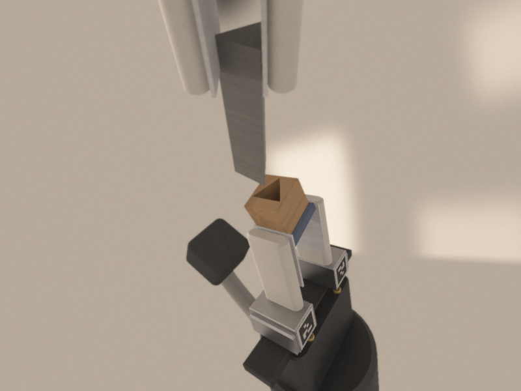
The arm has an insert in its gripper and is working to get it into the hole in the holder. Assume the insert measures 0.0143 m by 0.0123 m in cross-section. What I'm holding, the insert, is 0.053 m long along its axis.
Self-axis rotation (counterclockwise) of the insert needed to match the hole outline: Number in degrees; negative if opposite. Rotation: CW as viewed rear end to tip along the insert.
2

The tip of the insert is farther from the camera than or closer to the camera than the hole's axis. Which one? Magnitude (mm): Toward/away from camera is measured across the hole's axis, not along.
1 mm closer

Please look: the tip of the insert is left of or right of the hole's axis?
Left

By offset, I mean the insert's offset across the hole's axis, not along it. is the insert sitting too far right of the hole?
no

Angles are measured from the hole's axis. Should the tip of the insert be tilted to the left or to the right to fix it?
The tip should be tilted to the right.

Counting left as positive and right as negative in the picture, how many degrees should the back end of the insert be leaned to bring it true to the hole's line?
15°

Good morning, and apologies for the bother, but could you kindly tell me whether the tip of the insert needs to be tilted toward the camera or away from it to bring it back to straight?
Toward
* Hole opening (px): x=270, y=191
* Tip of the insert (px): x=255, y=171
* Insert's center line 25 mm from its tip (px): x=251, y=123
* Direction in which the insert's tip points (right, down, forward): [0.03, 0.56, 0.83]

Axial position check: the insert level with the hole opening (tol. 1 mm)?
No
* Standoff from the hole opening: 14 mm
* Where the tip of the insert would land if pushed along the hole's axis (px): x=268, y=195
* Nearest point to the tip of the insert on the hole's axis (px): x=257, y=168
